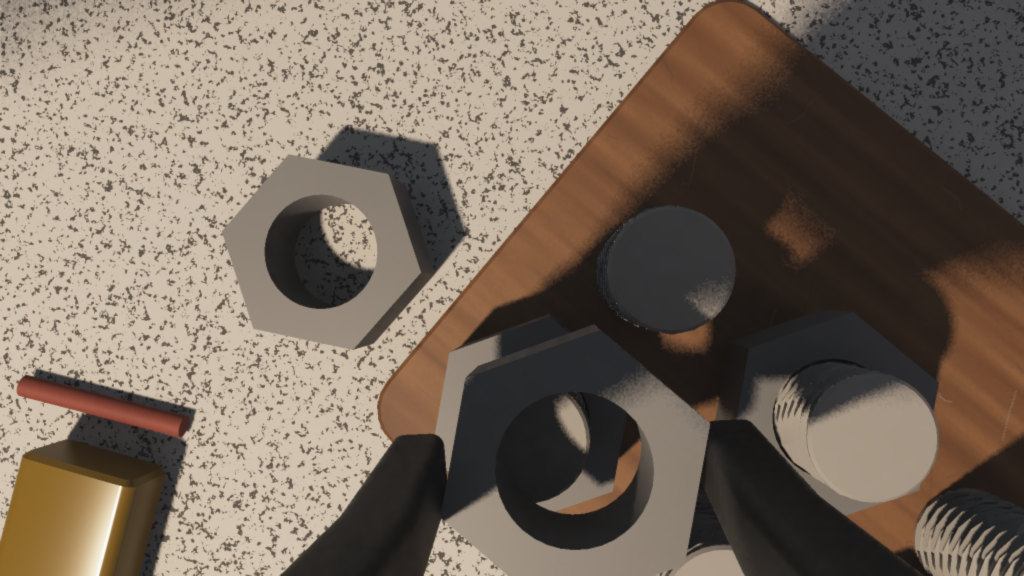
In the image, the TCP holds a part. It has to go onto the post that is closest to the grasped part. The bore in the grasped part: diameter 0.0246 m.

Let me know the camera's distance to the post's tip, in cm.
15.4 cm

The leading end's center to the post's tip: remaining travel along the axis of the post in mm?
Hard to tell from nearly end-on: about 0 to 7 mm. A side view would settle it.

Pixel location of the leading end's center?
(572, 445)

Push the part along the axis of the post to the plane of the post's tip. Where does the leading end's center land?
(572, 444)

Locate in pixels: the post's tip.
(526, 441)

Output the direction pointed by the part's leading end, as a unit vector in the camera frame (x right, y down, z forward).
[0.06, 0.00, 1.00]

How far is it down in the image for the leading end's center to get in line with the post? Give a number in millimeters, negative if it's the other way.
-1
